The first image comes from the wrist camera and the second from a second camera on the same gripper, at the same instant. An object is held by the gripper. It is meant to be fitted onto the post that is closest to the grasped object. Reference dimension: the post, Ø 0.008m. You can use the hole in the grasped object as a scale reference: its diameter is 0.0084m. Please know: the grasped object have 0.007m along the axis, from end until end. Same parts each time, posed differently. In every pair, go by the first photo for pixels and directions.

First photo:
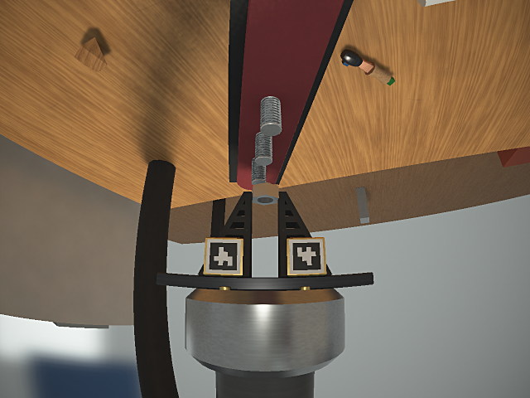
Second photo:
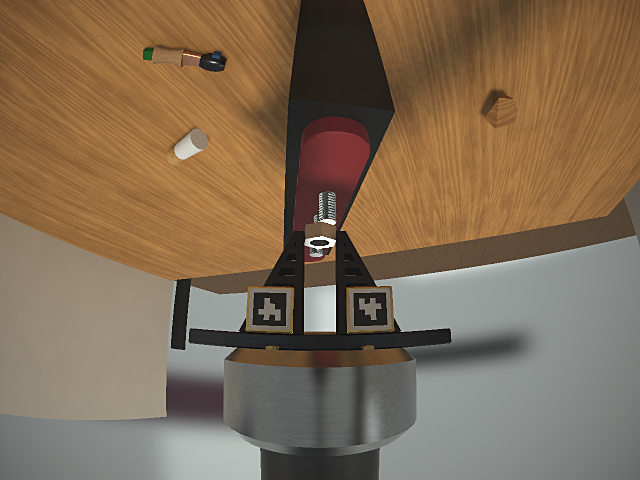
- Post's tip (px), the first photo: (258, 183)
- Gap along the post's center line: 2.6 mm

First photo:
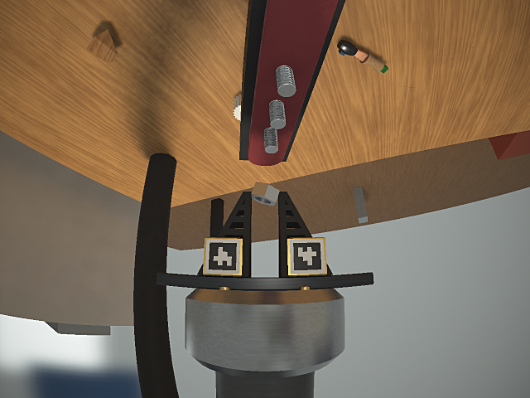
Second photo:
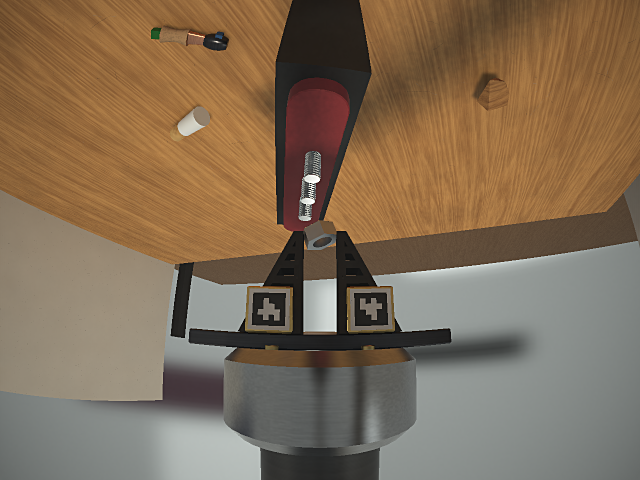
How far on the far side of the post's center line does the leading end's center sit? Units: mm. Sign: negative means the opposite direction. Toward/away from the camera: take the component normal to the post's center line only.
-1.5
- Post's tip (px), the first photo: (271, 150)
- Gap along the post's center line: 24.5 mm

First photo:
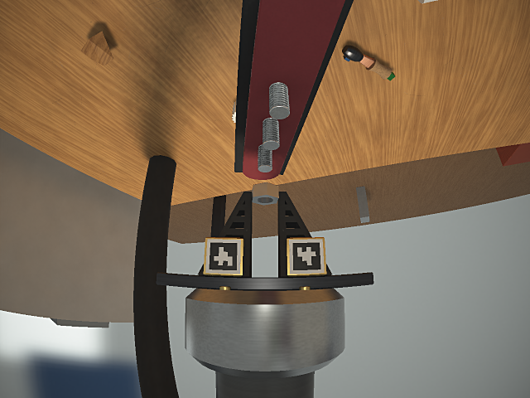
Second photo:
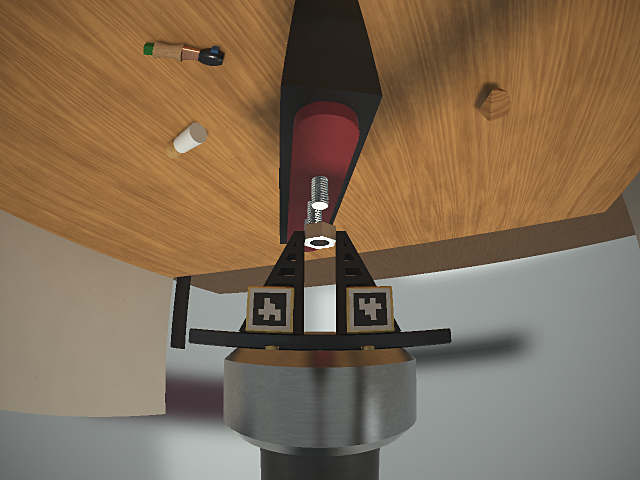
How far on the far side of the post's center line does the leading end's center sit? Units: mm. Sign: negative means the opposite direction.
0.0
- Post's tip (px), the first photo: (265, 169)
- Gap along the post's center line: 10.9 mm

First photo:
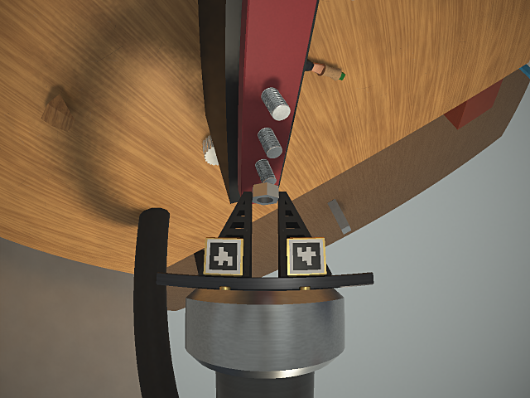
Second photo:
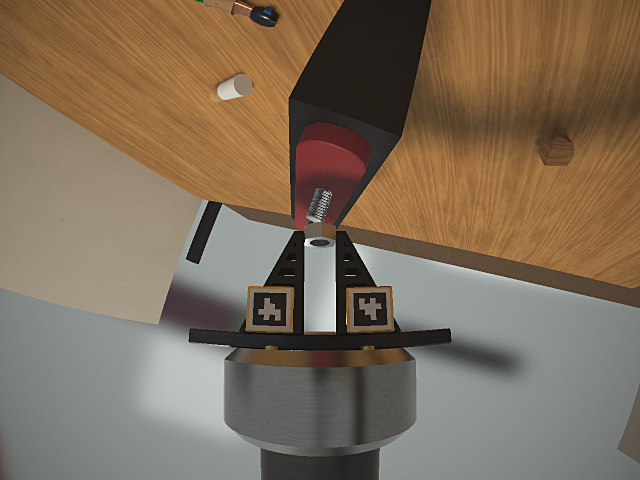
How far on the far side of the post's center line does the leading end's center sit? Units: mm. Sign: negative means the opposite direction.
-1.3
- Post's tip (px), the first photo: (269, 182)
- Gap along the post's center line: 2.7 mm

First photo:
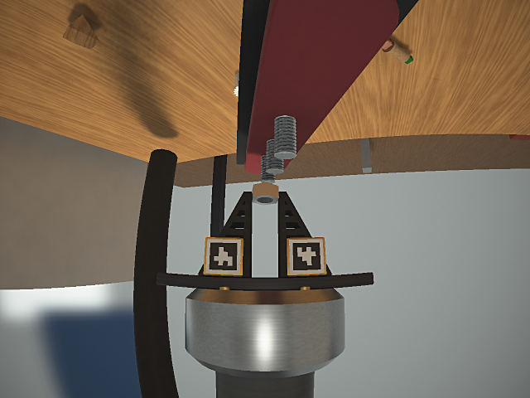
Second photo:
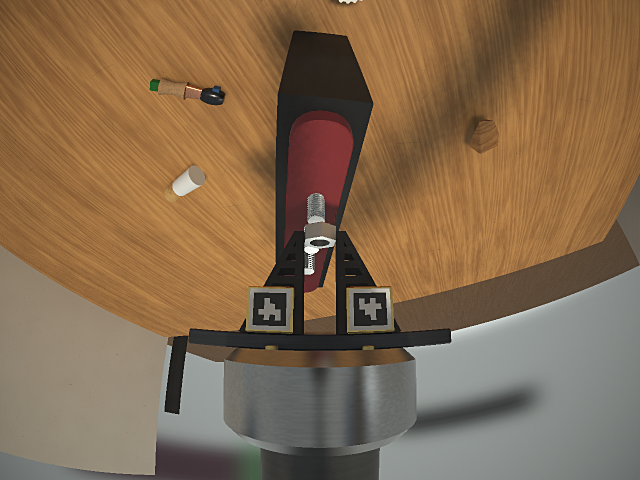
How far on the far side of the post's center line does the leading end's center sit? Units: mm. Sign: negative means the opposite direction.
-0.8
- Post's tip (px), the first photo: (268, 182)
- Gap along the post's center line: 3.2 mm

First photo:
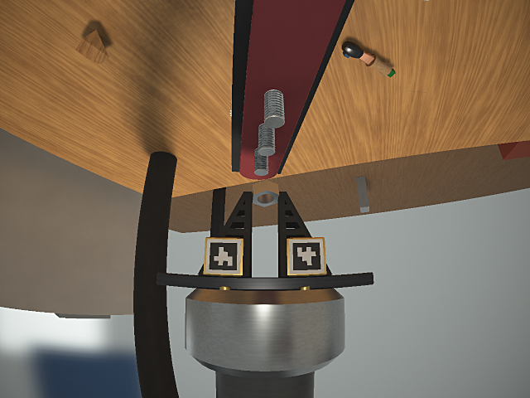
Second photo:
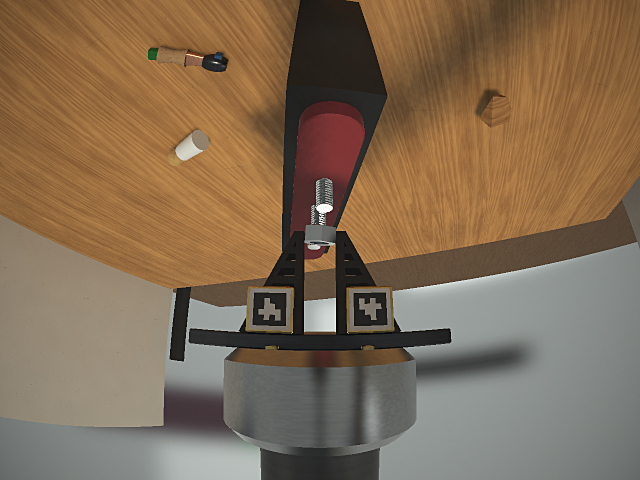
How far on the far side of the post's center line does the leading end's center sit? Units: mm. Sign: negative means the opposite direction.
-0.8
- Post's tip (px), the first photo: (261, 172)
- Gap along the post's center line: 9.1 mm
